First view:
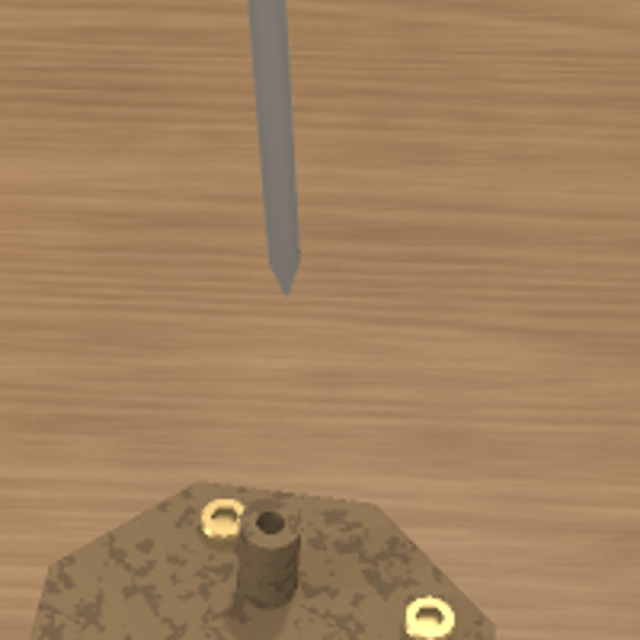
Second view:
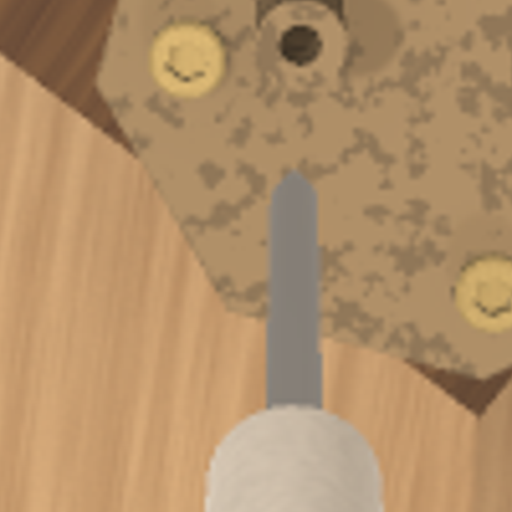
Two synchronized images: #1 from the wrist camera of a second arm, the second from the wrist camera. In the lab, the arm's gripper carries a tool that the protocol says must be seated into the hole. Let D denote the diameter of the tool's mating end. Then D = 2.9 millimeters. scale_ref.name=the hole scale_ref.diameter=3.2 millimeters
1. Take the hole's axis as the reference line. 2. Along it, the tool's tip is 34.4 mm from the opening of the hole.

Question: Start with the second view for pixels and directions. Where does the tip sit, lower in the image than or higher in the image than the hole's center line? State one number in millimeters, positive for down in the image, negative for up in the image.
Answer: -0.3

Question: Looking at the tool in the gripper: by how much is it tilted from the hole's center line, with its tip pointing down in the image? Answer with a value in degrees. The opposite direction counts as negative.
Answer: -5

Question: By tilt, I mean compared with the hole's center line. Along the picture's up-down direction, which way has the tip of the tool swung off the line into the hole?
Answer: Upward

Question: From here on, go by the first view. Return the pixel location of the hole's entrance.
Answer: (270, 522)

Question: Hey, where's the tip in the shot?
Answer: (286, 294)

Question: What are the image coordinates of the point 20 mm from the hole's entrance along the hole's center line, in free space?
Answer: (278, 403)

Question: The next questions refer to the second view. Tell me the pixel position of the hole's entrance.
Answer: (300, 45)

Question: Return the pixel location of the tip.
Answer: (293, 173)

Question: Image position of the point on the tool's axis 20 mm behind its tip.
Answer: (293, 311)

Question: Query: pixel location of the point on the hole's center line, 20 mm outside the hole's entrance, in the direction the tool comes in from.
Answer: (301, 115)

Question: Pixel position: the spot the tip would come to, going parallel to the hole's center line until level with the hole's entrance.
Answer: (293, 41)

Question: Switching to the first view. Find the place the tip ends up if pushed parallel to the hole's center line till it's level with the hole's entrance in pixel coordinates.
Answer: (272, 518)

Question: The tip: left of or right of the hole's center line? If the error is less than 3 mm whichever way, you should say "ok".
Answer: ok
